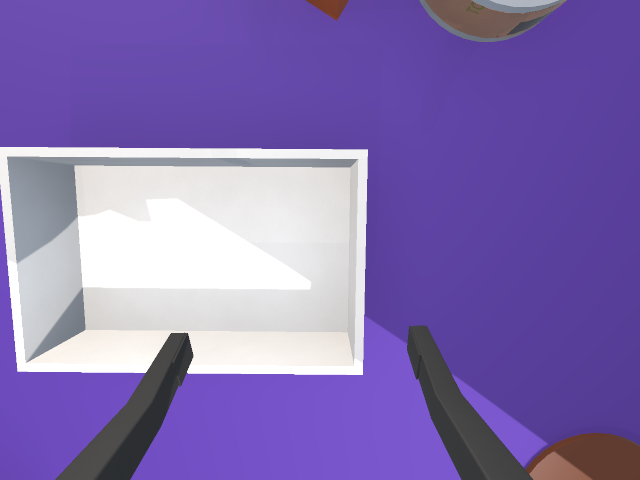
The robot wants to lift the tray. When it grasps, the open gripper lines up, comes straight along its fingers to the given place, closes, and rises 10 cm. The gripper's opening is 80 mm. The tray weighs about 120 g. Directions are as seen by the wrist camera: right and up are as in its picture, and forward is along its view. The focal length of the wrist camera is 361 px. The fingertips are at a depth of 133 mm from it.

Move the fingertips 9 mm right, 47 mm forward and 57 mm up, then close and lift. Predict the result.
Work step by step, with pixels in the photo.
Open fingertips: (242, 202) and (402, 196)
Their height above the table: 21 mm
Way in: clear.
The fingers overlap it by 28 mm from their tips.
Width at the pads: 3 mm
Once gripped, the pads press on it head-on.
Weight: about 120 g
Center of mass: (207, 254)
The pads can hold that.
Answer: It's held firmly, and lifts cleanly.

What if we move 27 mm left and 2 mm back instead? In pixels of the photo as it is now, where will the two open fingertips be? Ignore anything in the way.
(114, 345) and (333, 339)
